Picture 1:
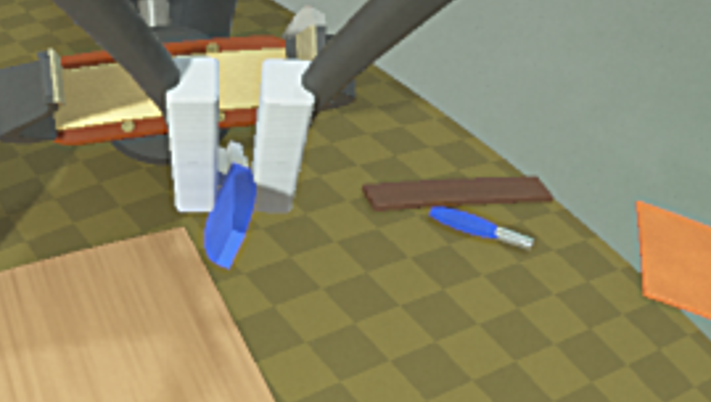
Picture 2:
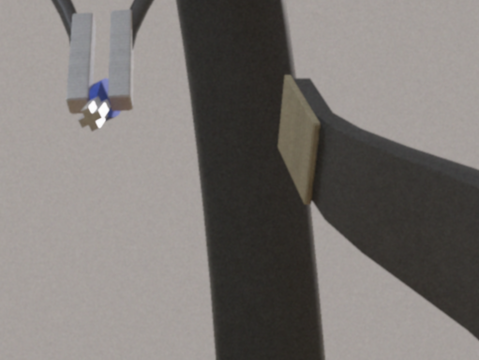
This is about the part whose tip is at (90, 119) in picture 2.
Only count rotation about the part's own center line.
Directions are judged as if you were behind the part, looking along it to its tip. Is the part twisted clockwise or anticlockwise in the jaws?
clockwise
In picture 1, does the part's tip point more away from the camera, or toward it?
away
